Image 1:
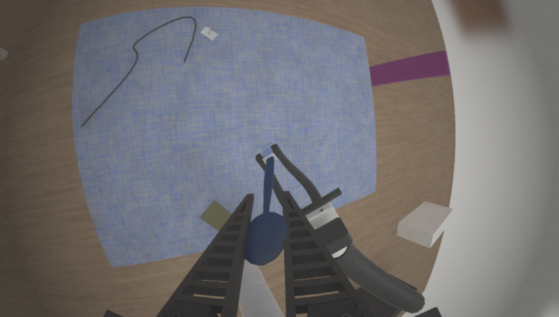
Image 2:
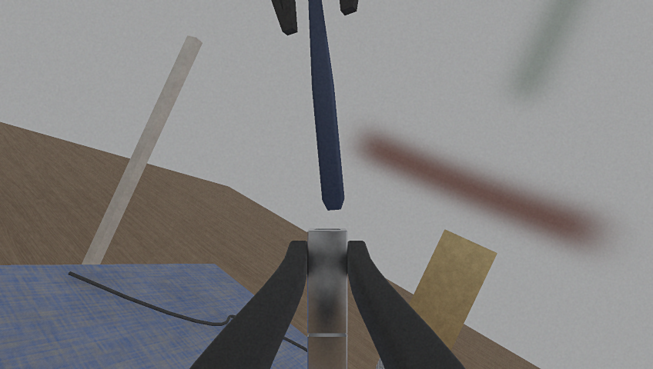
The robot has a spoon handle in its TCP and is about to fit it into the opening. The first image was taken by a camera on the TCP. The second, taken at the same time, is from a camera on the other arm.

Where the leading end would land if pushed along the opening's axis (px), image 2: (334, 228)
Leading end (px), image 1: (270, 157)
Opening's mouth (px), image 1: (270, 159)
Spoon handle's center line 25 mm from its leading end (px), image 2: (328, 144)
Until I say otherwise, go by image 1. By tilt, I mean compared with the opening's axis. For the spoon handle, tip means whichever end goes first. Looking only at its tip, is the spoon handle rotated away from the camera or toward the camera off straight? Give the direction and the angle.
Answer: Toward the camera, 2.2°
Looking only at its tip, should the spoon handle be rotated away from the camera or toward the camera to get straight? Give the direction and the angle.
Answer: Away from the camera, 2.2°
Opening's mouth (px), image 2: (327, 229)
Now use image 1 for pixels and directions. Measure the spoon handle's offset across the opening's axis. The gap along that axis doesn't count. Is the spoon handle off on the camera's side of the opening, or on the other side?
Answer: the camera's side
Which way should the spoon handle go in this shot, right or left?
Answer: It should go left.
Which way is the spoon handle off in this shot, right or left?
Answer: It's off to the right.
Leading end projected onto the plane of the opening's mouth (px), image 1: (270, 155)
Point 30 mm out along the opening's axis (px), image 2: (327, 148)
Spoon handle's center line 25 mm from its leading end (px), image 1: (269, 167)
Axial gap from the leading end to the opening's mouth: 7.0 mm
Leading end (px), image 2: (334, 209)
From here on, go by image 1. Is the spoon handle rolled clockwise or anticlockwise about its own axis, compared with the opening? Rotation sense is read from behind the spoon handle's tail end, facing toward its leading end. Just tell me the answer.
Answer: Clockwise
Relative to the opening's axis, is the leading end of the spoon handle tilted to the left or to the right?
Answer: Right
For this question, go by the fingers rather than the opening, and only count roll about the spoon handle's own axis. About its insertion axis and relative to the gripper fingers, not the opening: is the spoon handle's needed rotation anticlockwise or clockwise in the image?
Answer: clockwise
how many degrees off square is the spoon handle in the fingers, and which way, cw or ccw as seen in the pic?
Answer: 12.7° ccw
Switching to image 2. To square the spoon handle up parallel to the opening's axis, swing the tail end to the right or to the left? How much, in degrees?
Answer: 5.3 degrees right
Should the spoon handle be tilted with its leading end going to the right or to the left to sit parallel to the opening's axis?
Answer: Left
